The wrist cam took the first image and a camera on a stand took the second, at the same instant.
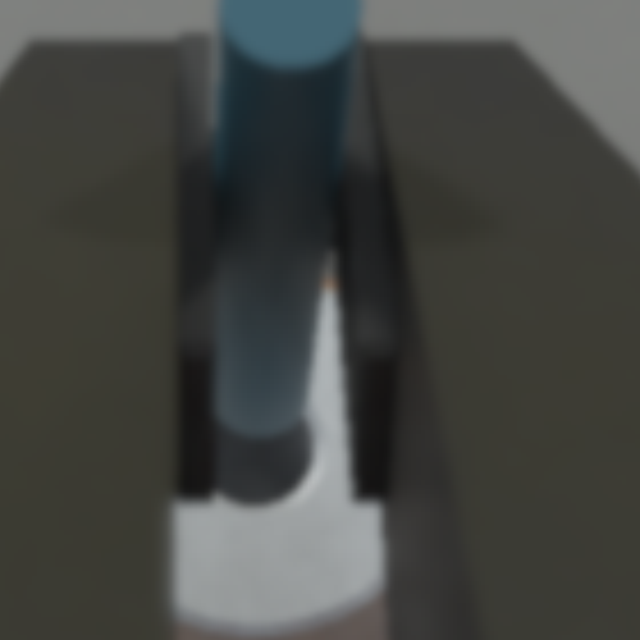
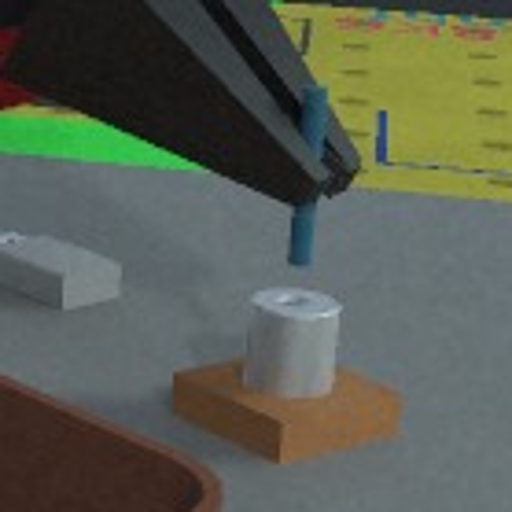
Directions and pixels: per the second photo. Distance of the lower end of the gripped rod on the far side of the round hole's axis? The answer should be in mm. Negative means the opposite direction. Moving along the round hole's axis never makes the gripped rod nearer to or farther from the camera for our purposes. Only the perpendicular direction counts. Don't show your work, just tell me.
0.0

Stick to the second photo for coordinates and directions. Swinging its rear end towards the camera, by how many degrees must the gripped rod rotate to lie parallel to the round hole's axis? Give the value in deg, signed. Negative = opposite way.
0
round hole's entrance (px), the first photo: [254, 444]
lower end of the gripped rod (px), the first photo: [259, 387]
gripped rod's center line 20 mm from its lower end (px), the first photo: [276, 175]
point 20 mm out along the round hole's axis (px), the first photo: [269, 260]
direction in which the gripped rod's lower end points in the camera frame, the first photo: [0.00, 0.47, 0.88]
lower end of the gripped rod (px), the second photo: [299, 263]
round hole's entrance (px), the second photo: [295, 301]
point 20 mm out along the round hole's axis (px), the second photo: [306, 193]
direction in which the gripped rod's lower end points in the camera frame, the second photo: [-0.05, 0.91, 0.40]
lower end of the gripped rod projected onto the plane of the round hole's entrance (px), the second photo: [295, 301]
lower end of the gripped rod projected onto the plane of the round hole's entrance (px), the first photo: [254, 445]
